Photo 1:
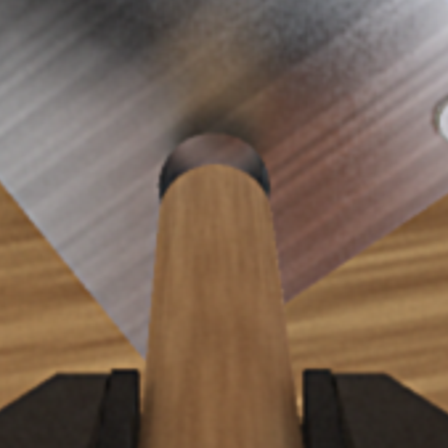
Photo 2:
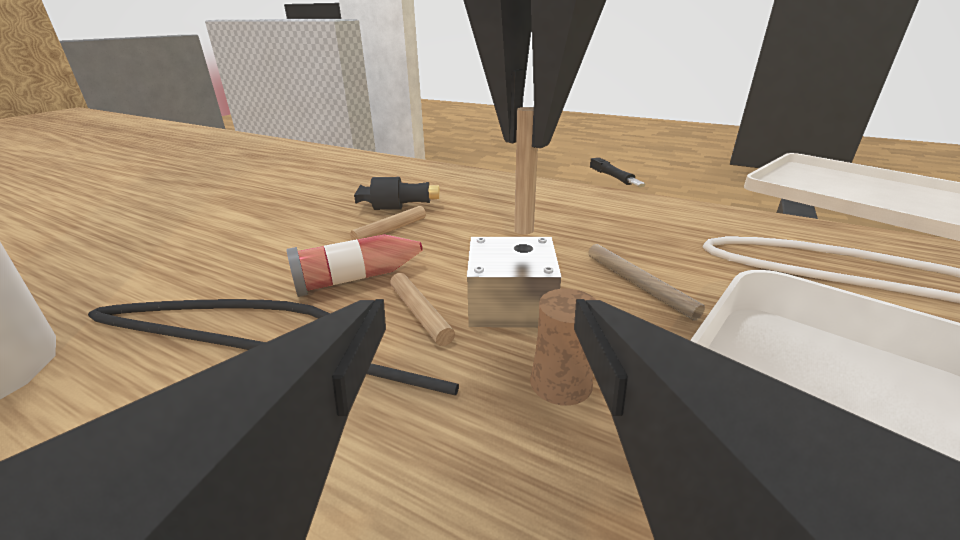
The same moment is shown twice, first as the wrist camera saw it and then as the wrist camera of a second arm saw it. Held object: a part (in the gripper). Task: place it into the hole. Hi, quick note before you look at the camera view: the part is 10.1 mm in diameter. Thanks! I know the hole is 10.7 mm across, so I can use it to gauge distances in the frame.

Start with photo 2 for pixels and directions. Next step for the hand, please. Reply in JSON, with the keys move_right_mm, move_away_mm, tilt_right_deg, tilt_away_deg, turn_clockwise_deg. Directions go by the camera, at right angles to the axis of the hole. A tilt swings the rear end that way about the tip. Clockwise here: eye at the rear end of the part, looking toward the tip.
{"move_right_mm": 0.1, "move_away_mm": 0.1, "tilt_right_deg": 0, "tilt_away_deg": 0, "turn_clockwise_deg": 0}
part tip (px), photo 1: (215, 219)
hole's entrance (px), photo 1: (214, 187)
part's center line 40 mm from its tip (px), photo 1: (219, 400)
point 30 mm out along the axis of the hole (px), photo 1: (214, 295)
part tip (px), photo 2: (524, 230)
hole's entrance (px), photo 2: (523, 248)
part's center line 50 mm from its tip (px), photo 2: (527, 131)
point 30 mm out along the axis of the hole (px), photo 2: (525, 194)
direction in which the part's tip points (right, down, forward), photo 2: [0.02, 0.87, 0.50]
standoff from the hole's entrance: 10.6 mm
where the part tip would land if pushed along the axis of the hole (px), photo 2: (523, 248)
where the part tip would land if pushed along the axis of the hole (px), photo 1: (214, 186)
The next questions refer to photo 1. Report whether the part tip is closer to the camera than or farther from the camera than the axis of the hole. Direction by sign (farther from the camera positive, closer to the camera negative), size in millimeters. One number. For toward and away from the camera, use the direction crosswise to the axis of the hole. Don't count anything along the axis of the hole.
-0.1
